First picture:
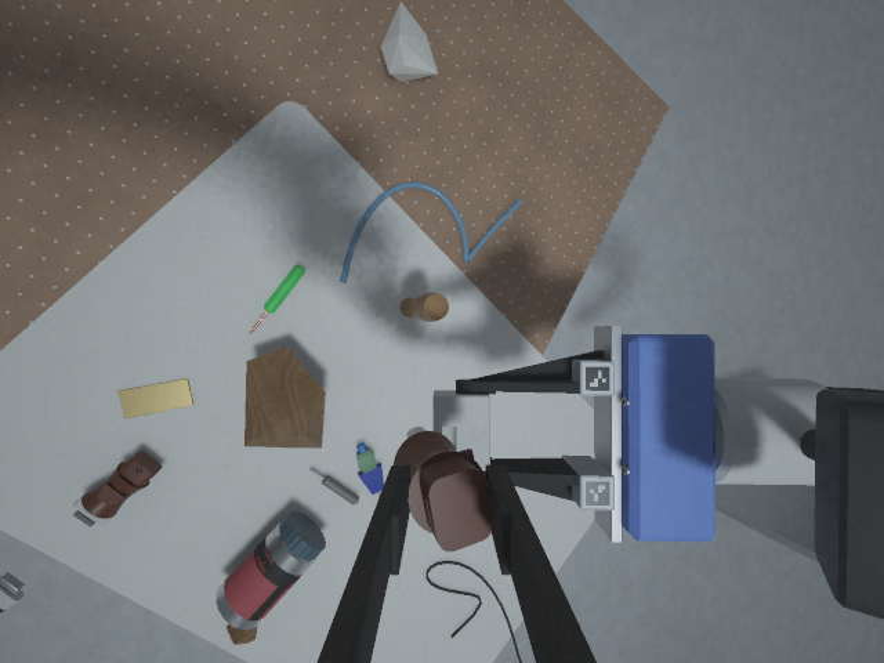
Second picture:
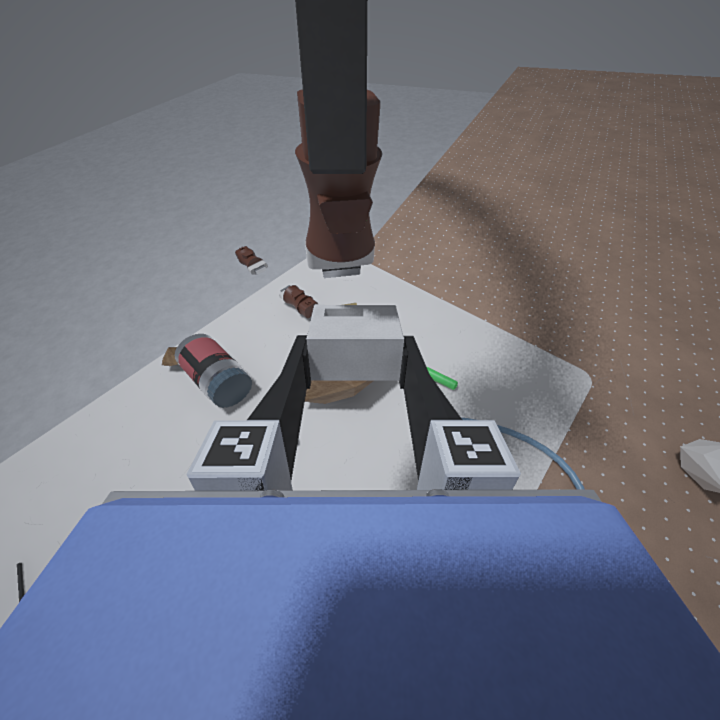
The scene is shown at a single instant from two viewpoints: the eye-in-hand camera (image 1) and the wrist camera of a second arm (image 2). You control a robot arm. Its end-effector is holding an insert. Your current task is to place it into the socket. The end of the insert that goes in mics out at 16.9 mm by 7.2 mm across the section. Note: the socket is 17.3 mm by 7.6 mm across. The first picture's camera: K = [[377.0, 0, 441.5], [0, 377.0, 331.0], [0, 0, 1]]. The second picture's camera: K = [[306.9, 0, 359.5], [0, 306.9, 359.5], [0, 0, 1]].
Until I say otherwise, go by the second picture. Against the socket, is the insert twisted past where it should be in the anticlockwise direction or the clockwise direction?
anticlockwise
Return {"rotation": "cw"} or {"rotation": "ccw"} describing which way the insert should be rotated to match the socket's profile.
{"rotation": "cw"}
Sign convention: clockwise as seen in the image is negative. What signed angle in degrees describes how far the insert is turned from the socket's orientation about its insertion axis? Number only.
11
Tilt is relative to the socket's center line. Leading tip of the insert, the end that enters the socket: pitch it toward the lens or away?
Toward the lens
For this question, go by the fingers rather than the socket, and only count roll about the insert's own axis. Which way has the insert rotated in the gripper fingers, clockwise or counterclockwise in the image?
Counterclockwise
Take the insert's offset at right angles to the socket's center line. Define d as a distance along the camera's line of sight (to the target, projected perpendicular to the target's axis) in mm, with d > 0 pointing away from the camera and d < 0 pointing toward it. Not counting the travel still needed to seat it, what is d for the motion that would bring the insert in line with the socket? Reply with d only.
-14.8
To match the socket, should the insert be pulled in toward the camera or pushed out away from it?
Pulled in
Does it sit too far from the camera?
Yes.
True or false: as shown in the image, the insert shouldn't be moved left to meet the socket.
True
